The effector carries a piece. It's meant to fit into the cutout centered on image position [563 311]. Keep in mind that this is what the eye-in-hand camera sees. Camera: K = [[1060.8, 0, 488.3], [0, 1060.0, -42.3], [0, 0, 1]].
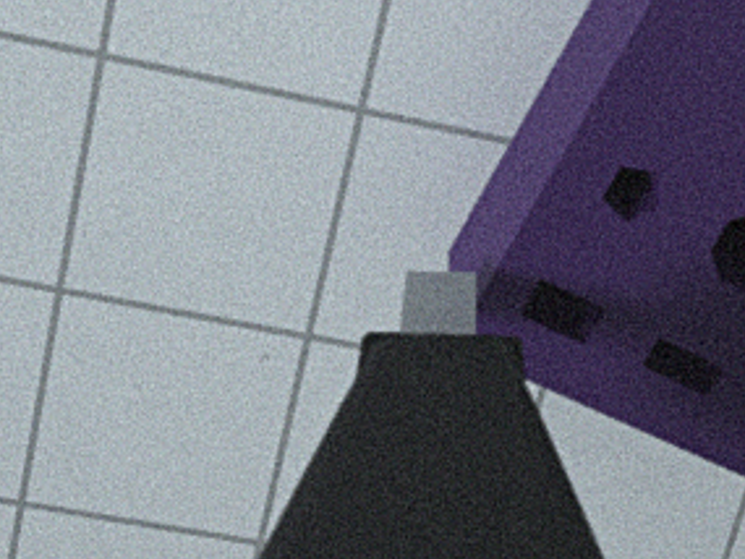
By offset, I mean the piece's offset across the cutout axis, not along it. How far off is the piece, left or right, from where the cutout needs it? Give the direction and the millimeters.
13.9 mm left

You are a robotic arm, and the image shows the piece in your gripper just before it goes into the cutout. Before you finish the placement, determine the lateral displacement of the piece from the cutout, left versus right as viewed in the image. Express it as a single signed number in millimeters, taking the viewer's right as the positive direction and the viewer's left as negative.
-13.9 mm

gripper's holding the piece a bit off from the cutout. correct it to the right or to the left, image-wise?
to the right

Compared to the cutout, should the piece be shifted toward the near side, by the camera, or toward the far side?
Toward the far side, 6.2 mm.

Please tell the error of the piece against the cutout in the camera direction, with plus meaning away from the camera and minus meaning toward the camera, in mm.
-6.2 mm

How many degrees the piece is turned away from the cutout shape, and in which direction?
26° counterclockwise

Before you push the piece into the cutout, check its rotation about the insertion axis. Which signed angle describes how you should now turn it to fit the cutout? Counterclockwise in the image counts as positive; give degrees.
-26°

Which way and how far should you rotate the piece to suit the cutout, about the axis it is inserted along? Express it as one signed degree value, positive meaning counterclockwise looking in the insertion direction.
-26°
